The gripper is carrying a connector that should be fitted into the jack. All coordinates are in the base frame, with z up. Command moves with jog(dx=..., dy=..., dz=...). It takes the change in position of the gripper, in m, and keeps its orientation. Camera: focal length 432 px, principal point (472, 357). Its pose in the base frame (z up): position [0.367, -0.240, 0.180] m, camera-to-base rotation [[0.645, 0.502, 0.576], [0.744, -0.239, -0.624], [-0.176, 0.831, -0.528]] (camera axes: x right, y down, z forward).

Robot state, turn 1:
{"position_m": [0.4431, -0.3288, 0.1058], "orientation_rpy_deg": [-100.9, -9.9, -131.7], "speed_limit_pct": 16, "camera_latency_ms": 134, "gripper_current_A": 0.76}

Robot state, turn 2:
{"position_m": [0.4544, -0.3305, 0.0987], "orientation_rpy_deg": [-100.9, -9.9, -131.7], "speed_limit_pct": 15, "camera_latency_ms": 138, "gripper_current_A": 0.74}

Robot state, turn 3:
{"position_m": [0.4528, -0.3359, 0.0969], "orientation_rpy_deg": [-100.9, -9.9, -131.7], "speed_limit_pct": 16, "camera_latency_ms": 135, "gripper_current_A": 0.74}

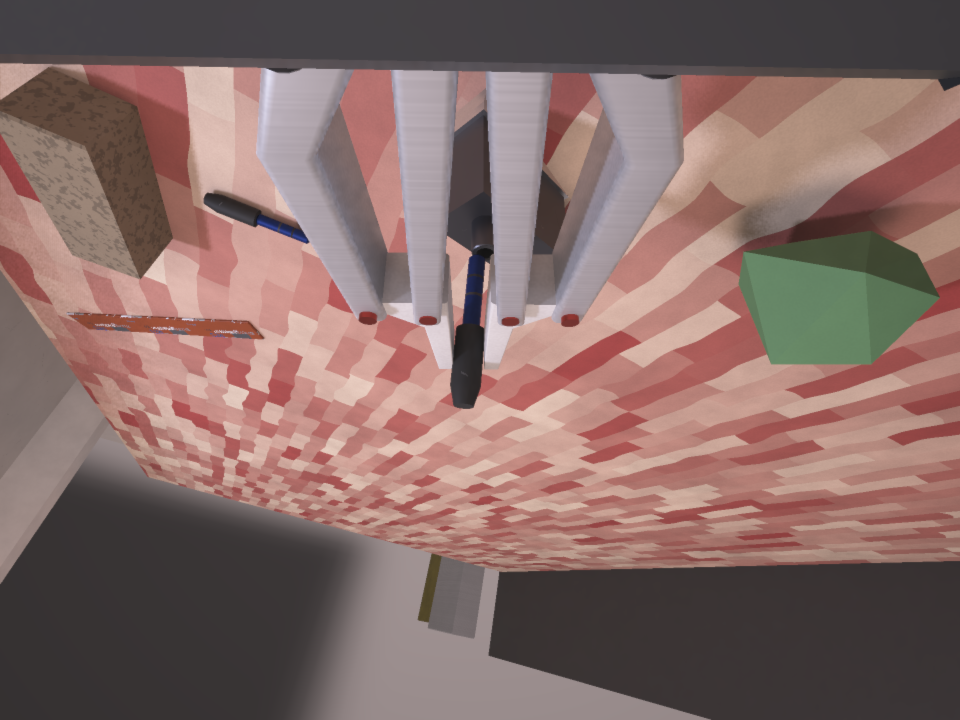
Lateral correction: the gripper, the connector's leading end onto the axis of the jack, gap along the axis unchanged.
jog(dx=0.0014, dy=0.0027, dz=-0.0004)

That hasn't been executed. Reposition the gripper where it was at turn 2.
jog(dx=0.0016, dy=0.0054, dz=0.0018)

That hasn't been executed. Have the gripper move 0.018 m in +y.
jog(dx=0.0000, dy=0.0180, dz=0.0000)
